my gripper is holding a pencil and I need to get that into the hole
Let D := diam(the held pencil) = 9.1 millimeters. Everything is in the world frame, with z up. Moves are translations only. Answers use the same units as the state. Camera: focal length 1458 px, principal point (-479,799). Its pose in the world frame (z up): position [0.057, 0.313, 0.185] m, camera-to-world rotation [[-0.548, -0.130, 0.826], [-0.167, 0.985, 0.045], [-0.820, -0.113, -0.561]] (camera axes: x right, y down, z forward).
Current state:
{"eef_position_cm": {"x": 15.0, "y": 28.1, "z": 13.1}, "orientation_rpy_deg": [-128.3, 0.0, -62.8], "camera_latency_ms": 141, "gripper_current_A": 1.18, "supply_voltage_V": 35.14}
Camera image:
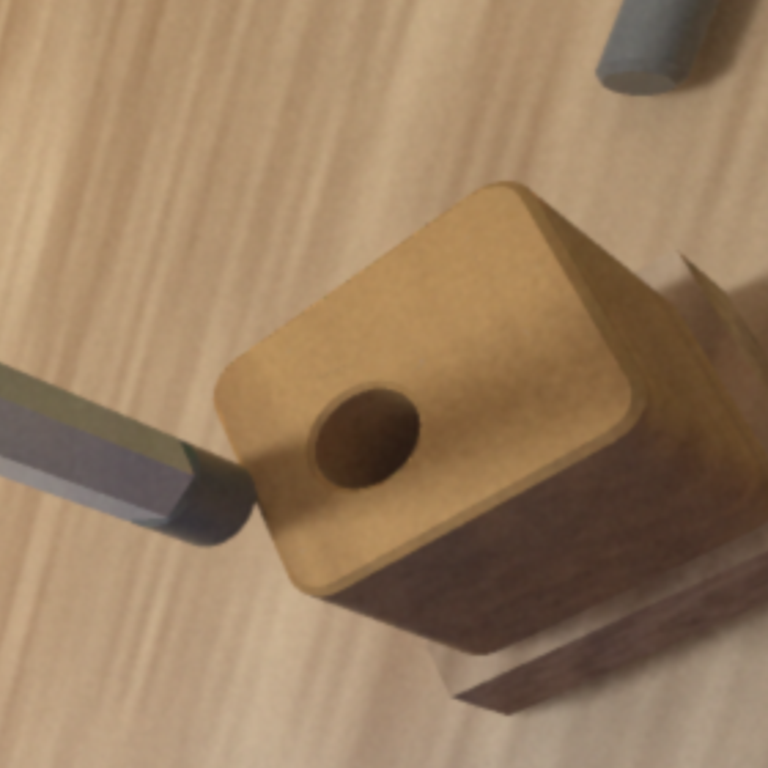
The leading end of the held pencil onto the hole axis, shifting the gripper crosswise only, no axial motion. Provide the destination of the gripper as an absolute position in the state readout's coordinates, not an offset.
{"x": 13.7, "y": 27.4, "z": 13.1}
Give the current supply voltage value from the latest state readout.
35.14 V
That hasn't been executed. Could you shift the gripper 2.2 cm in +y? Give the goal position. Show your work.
Now at {"x": 15.0, "y": 28.1, "z": 13.1}
Move by {"x": 0.0, "y": 2.2, "z": 0.0}
x: 15.0 + 0.0 = 15.0
y: 28.1 + 2.2 = 30.3
z: 13.1 + 0.0 = 13.1
Final answer: {"x": 15.0, "y": 30.3, "z": 13.1}
